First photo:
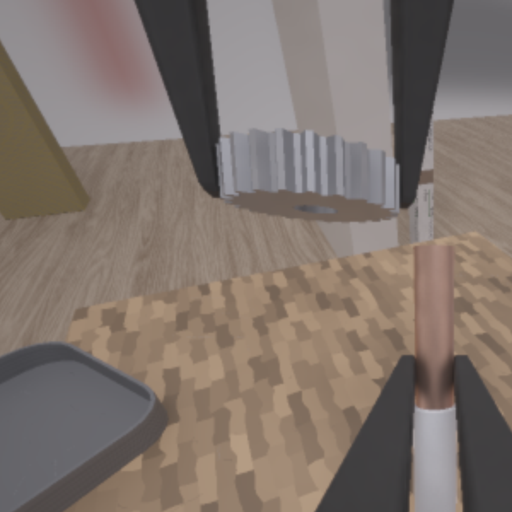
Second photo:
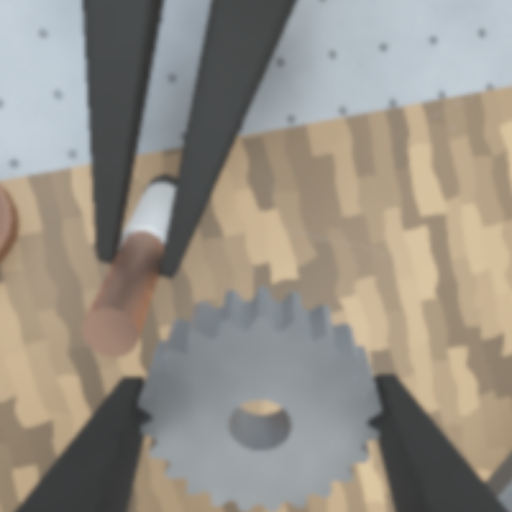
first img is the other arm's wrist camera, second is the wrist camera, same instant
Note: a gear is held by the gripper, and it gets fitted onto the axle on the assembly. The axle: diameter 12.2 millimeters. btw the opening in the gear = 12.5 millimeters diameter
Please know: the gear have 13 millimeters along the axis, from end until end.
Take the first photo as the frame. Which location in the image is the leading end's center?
(315, 209)

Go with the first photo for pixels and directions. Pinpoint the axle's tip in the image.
(433, 247)

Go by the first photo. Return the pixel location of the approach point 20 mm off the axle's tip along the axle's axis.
(433, 174)

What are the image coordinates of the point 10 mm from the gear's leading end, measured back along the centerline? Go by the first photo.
(314, 172)

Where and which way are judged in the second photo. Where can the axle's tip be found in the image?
(110, 333)

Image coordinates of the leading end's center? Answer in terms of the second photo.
(261, 391)

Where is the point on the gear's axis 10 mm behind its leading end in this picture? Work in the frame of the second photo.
(260, 418)

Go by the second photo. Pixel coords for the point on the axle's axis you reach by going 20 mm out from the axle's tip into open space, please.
(90, 383)

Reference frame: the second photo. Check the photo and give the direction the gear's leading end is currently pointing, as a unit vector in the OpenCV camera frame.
[-0.01, -0.57, 0.82]

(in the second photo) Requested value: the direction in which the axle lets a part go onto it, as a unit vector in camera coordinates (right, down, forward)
[-0.04, -0.59, 0.81]

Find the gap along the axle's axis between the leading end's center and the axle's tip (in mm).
10.3

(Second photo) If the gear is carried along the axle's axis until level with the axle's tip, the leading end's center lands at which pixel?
(261, 366)

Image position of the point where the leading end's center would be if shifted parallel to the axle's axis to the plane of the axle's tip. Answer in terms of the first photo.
(318, 246)

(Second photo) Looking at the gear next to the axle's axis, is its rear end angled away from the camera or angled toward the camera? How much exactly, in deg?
0°

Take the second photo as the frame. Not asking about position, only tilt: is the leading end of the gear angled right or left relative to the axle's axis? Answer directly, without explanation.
Right

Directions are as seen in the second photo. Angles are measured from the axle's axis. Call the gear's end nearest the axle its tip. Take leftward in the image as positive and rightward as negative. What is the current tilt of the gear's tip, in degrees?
-2°

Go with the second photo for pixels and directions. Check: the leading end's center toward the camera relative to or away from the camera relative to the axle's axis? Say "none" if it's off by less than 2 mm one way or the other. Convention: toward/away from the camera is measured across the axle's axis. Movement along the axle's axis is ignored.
none
